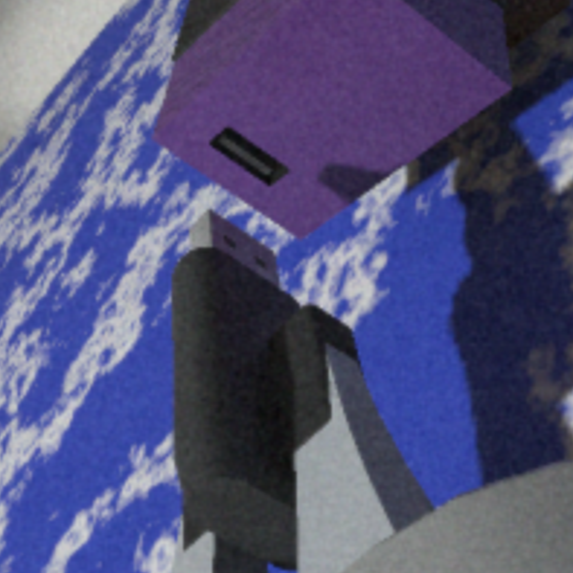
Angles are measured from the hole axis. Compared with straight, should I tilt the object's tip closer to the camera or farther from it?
Closer to the camera.

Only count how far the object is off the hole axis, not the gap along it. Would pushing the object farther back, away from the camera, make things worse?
No

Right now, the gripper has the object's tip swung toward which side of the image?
Left
